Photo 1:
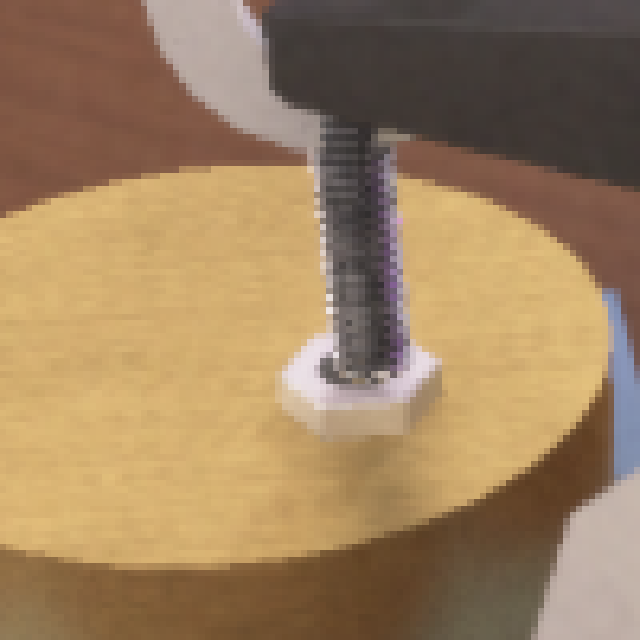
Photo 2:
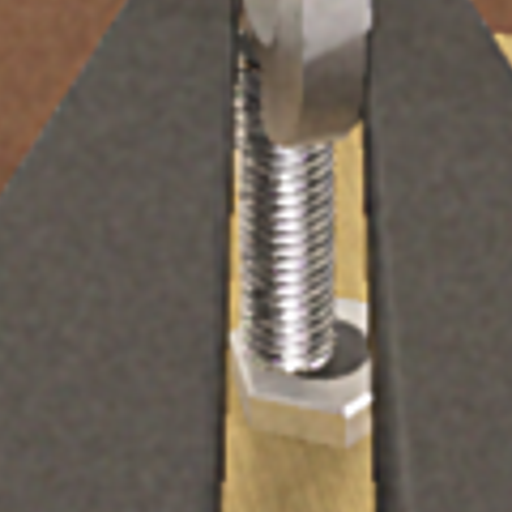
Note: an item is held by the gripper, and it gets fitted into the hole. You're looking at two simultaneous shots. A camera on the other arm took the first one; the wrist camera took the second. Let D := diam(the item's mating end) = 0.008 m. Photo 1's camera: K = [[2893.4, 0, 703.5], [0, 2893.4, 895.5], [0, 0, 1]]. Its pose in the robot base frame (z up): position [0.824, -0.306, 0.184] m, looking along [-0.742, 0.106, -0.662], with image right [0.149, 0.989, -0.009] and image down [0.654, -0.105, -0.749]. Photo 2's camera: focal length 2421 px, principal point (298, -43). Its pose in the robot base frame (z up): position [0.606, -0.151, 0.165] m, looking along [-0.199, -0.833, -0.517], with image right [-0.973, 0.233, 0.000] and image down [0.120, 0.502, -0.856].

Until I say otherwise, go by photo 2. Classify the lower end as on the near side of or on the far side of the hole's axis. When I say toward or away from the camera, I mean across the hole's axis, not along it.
near side

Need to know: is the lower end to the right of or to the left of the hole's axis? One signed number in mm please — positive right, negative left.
-2.8

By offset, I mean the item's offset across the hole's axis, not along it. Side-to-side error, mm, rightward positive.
-2.8 mm

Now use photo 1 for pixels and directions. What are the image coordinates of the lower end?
(373, 362)

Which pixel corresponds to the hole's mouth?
(358, 366)

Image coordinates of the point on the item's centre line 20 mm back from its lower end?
(354, 180)

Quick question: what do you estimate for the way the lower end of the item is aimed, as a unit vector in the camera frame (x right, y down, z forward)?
[0.01, 0.74, 0.67]

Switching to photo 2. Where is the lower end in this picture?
(288, 344)

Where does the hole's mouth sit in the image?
(322, 348)

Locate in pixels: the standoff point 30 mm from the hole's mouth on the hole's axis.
(324, 51)

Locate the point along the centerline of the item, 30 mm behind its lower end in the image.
(283, 42)

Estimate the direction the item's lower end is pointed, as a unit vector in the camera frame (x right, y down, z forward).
[0.01, 0.86, 0.52]

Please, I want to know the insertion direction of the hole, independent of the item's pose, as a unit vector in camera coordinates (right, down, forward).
[0.00, 0.86, 0.52]

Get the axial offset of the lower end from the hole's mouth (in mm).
2.2 mm

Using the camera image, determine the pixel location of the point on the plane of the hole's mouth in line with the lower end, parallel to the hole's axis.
(288, 364)

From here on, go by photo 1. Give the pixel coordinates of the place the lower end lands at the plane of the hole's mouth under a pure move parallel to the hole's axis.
(375, 381)

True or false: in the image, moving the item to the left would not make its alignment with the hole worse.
True
